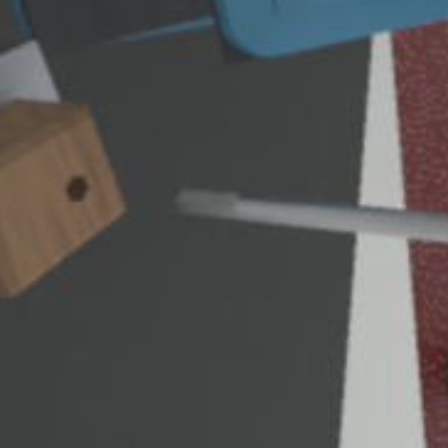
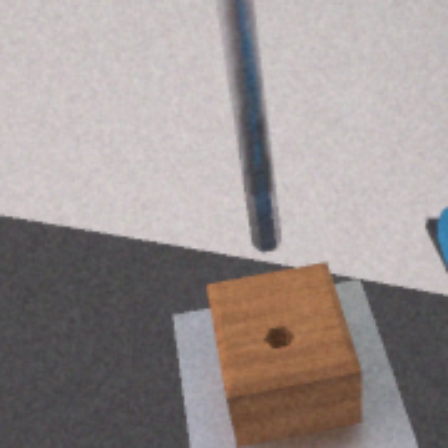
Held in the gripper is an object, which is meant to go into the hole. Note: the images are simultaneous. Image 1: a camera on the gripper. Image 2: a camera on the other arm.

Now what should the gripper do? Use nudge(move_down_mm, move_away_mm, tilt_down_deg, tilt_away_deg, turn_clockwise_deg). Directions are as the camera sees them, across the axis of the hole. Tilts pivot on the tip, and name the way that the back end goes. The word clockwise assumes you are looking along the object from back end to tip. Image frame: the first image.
nudge(-0.1, 0.2, 0, 0, 0)
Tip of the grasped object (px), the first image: (184, 200)
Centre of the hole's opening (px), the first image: (77, 188)
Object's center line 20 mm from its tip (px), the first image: (304, 213)
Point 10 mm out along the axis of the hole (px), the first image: (133, 194)
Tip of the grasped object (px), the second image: (267, 243)
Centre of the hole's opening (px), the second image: (279, 337)
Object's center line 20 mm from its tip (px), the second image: (250, 119)
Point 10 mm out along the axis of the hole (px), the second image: (273, 291)
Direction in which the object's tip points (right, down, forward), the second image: [0.11, 0.68, 0.72]
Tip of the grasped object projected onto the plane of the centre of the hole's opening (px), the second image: (279, 336)
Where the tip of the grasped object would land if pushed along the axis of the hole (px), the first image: (76, 189)
